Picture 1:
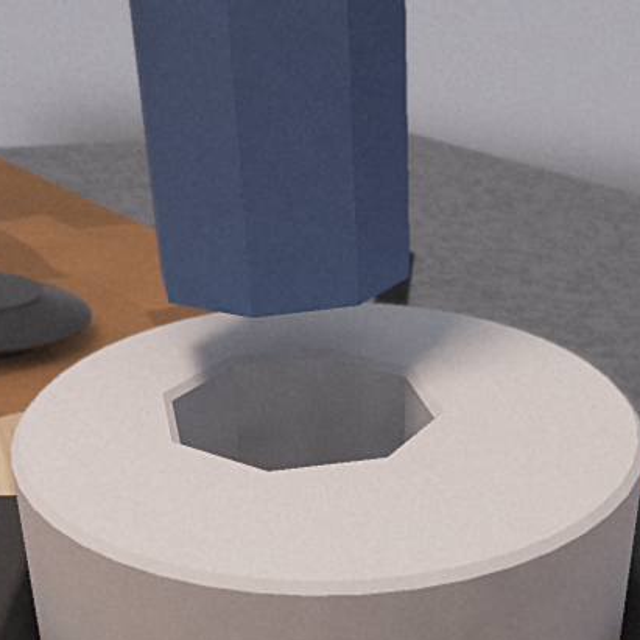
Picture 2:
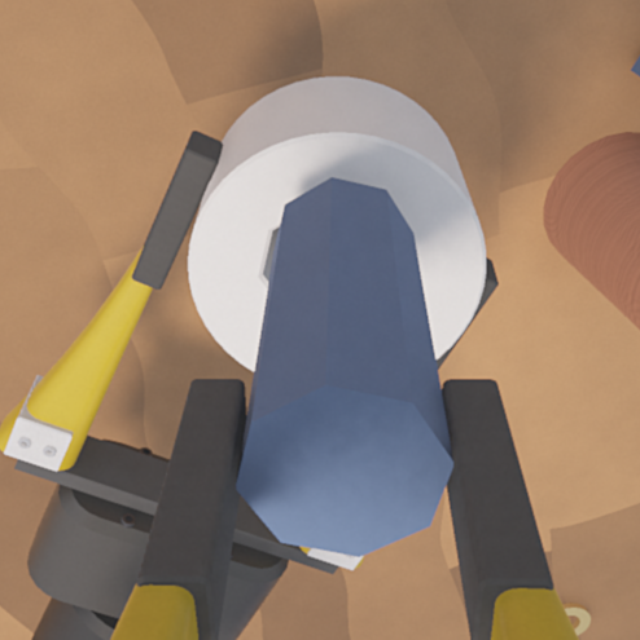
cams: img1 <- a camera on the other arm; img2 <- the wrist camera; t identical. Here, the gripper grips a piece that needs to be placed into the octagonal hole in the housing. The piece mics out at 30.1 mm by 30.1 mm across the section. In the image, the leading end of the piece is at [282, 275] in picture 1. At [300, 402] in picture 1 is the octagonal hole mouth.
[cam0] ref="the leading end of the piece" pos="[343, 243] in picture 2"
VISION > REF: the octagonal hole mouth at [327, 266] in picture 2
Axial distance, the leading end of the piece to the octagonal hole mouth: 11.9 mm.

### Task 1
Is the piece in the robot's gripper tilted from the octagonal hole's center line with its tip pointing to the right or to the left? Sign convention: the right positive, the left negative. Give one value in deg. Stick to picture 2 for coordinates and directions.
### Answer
1
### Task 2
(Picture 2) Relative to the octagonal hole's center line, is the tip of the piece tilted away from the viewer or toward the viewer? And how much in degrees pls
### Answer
away, 2 degrees
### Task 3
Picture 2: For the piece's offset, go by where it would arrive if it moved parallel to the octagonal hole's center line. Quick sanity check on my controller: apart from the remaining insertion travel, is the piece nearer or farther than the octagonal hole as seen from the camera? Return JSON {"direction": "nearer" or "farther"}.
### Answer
{"direction": "nearer"}
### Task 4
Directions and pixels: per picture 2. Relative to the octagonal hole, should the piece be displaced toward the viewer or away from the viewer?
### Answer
Away from the viewer
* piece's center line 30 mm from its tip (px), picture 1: [266, 25]
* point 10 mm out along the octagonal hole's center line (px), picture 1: [298, 325]
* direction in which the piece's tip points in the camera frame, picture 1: [0.05, 0.90, 0.42]
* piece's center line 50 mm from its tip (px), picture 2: [343, 360]
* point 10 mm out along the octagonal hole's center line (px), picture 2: [327, 286]
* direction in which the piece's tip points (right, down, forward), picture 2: [0.03, -0.47, 0.88]
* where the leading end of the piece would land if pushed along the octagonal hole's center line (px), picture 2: [341, 220]
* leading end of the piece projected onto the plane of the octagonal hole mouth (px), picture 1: [285, 360]
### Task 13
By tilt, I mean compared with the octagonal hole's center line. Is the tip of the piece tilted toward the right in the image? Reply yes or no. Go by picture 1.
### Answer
yes
